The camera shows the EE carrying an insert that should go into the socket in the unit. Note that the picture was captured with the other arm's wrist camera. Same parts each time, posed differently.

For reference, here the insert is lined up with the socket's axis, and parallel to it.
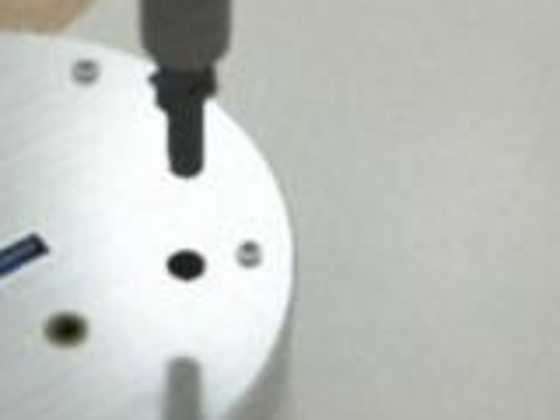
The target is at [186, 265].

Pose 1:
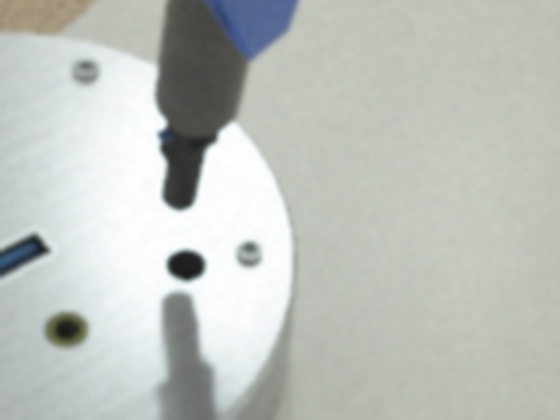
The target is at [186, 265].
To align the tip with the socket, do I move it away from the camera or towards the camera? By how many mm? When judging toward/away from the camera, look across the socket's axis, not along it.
3 mm towards
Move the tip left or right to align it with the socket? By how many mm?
1 mm right
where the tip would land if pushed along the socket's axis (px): [179, 247]

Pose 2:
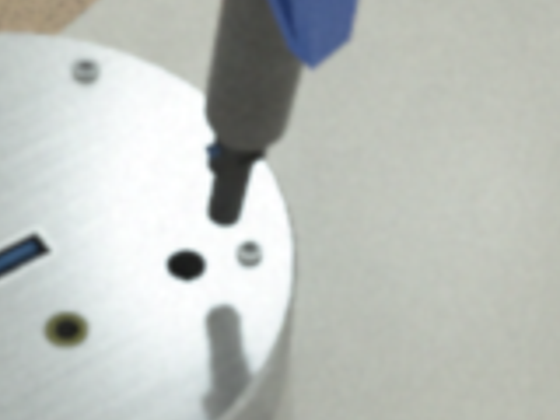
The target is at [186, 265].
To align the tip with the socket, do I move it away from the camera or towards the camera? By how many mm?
1 mm towards
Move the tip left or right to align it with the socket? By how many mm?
6 mm left
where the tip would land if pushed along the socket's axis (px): [222, 262]

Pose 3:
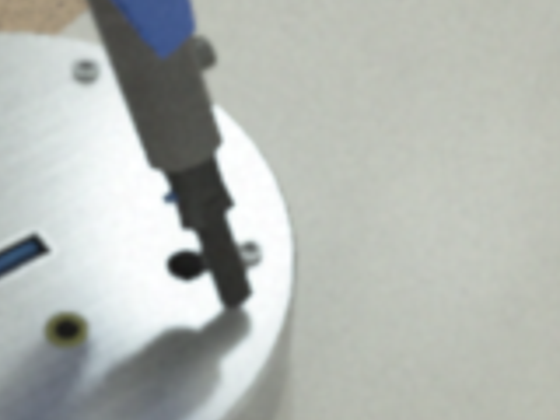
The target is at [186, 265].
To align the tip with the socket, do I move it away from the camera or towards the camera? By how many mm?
8 mm away
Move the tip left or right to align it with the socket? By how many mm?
8 mm left
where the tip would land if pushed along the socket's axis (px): [236, 309]

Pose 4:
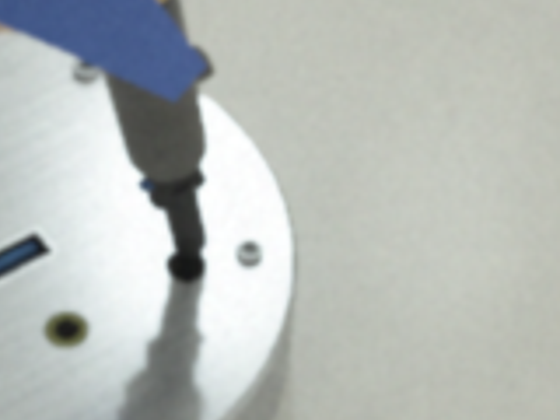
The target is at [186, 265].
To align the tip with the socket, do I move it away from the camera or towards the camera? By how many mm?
2 mm towards
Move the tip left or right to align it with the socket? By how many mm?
1 mm left
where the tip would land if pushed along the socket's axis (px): [190, 255]

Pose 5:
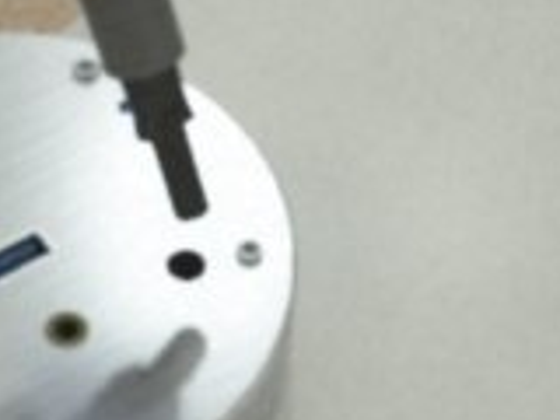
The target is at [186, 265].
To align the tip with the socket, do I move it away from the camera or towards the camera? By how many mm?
2 mm away
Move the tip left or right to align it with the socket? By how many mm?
1 mm left
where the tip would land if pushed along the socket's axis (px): [192, 275]

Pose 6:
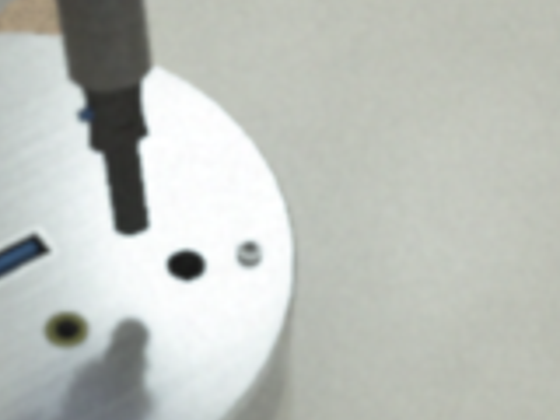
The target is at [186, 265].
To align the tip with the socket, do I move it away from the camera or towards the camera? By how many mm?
3 mm away
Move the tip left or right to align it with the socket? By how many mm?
8 mm right
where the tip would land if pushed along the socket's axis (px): [135, 278]

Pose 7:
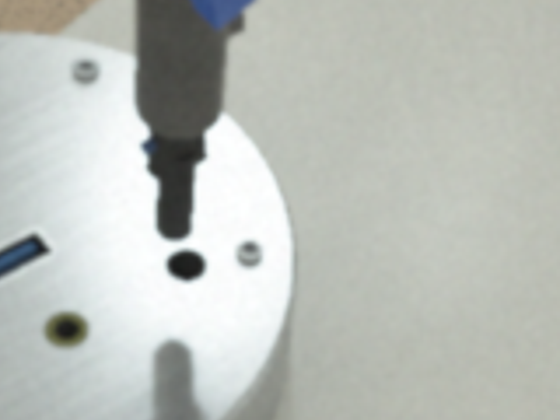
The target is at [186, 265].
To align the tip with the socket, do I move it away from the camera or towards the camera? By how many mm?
4 mm away
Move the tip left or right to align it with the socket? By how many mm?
2 mm right
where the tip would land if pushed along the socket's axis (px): [175, 287]
